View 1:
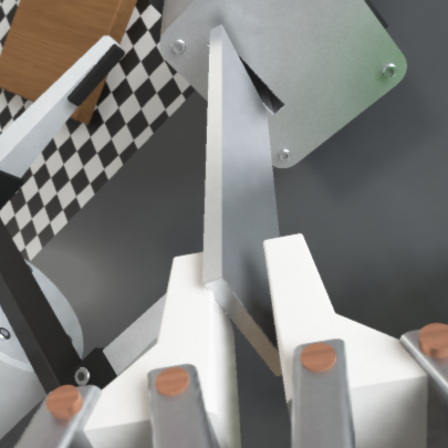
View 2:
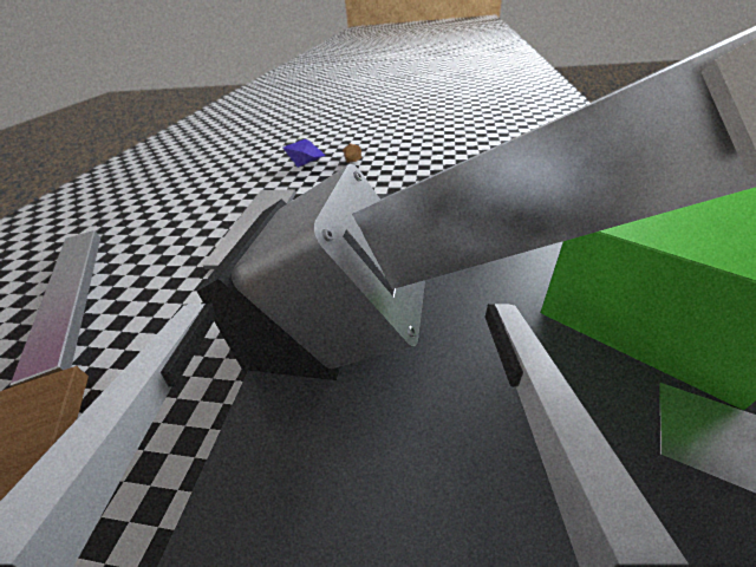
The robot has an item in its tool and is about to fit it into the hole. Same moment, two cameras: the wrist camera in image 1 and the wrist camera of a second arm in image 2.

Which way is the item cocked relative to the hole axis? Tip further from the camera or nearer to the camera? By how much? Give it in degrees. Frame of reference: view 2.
Further, 4 deg
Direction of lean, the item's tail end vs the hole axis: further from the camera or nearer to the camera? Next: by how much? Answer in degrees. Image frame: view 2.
Nearer, 4 deg
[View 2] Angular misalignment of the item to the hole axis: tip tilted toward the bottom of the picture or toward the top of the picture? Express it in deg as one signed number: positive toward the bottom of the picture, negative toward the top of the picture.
-4
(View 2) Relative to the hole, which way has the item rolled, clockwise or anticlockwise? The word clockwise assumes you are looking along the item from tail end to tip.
Clockwise
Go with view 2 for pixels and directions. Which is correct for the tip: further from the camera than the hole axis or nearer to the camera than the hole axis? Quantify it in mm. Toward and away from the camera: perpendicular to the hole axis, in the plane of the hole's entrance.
Nearer, 1.9 mm
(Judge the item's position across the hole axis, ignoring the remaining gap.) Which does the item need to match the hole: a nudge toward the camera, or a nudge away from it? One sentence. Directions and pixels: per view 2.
It needs a nudge away from the camera.
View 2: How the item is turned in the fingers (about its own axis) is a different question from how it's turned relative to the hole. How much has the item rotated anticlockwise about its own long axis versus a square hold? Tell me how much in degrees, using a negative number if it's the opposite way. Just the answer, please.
16
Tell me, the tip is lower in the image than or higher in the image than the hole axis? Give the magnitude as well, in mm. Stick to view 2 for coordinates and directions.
Higher, 3.7 mm
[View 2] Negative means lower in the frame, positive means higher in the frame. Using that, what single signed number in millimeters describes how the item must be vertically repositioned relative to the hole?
-3.7 mm
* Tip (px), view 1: (239, 71)
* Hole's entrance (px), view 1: (247, 76)
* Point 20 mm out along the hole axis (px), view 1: (253, 105)
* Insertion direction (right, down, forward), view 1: [-0.05, -0.65, 0.76]
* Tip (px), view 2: (374, 250)
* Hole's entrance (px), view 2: (371, 264)
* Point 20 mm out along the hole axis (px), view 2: (421, 242)
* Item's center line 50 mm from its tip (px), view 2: (530, 193)
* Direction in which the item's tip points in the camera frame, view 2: [-0.81, 0.25, 0.53]
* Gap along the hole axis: 4.4 mm
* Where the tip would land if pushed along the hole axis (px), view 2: (364, 255)
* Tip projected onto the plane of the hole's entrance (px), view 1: (238, 65)
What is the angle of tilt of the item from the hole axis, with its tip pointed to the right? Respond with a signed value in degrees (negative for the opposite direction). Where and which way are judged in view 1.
3
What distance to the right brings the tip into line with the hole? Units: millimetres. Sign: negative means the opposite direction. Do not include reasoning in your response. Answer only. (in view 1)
2.1
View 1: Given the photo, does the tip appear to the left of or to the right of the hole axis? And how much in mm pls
Left, 2.1 mm
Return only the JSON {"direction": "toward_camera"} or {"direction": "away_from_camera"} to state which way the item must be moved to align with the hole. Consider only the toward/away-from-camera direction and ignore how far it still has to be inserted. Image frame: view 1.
{"direction": "away_from_camera"}
